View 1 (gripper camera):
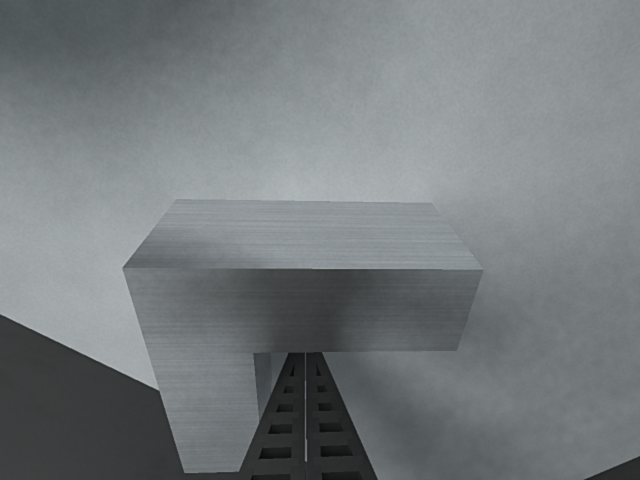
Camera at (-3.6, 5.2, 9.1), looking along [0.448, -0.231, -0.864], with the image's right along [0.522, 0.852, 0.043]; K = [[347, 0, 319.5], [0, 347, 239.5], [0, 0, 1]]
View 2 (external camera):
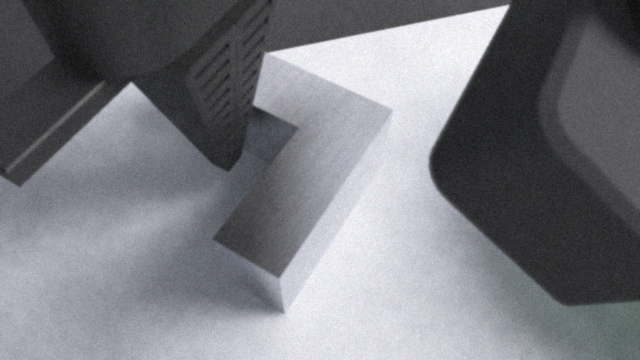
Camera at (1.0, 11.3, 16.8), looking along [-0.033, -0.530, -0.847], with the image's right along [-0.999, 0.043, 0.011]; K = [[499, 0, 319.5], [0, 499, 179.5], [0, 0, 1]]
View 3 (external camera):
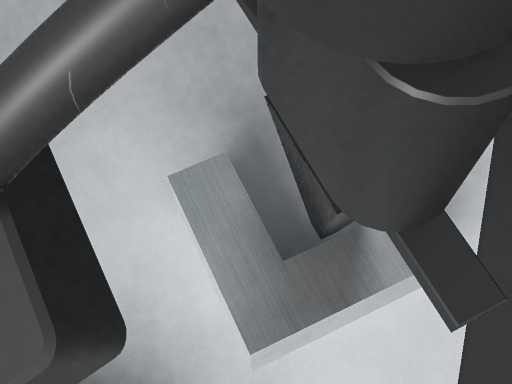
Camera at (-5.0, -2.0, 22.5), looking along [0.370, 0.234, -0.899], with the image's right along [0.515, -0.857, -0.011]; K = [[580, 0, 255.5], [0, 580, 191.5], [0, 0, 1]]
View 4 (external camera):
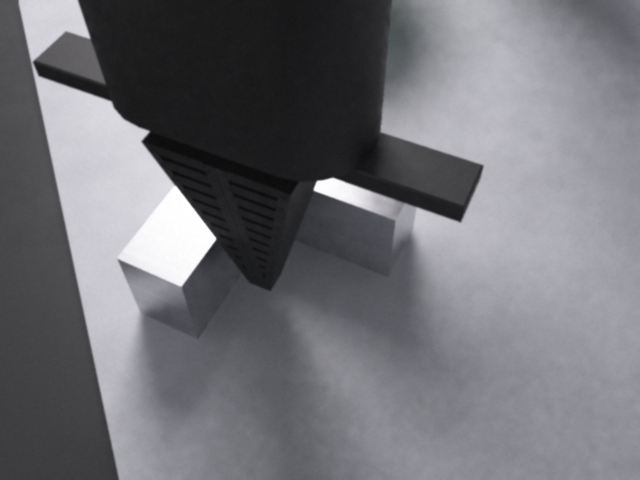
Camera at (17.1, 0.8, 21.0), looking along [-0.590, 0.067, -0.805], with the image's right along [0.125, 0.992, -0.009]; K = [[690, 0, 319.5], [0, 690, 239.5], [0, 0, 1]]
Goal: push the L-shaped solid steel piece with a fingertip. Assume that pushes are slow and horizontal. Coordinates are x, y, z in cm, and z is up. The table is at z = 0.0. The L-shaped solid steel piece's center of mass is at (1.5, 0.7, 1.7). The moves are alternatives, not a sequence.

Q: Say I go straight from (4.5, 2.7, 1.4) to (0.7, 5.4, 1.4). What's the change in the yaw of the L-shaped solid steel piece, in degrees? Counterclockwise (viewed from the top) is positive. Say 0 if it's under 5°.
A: 37

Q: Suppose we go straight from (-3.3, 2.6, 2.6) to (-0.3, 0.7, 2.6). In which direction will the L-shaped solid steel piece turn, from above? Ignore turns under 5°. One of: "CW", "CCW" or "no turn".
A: CCW

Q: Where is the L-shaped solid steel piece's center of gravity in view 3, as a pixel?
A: (288, 266)
